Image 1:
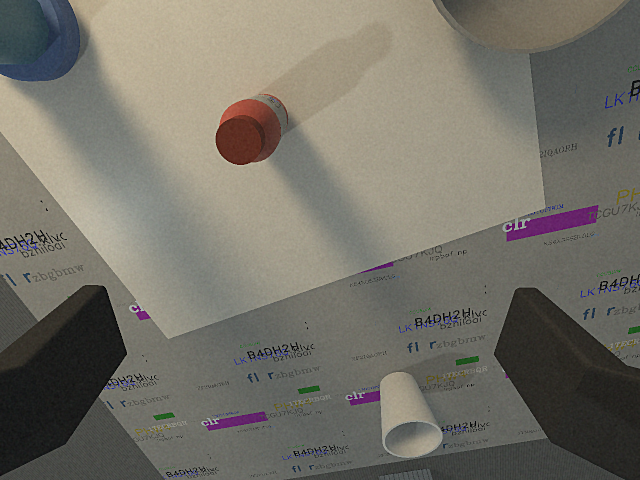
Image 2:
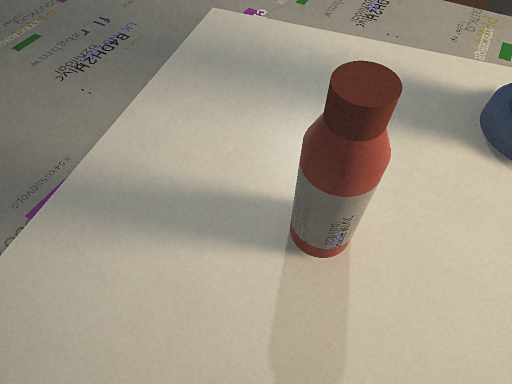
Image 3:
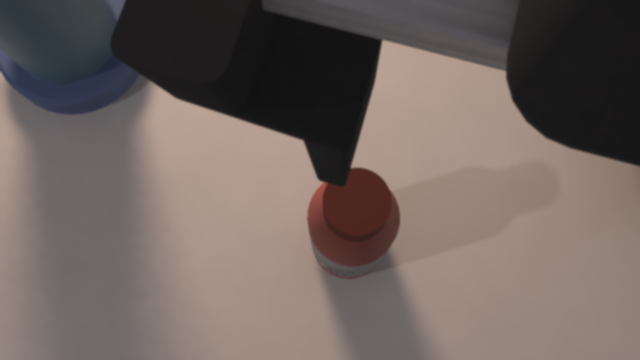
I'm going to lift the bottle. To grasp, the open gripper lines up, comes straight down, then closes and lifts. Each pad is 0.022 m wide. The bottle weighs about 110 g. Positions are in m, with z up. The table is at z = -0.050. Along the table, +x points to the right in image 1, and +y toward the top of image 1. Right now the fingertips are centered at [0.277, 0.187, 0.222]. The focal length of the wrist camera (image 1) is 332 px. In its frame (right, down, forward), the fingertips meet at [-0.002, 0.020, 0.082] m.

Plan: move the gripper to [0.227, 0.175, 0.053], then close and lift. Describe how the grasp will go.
The fingers miss it, and close on air.

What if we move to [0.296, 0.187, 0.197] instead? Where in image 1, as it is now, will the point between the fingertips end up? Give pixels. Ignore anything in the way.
[374, 268]

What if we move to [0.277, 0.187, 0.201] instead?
[313, 277]

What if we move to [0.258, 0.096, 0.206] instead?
[270, 470]

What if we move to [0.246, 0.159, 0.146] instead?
[250, 264]
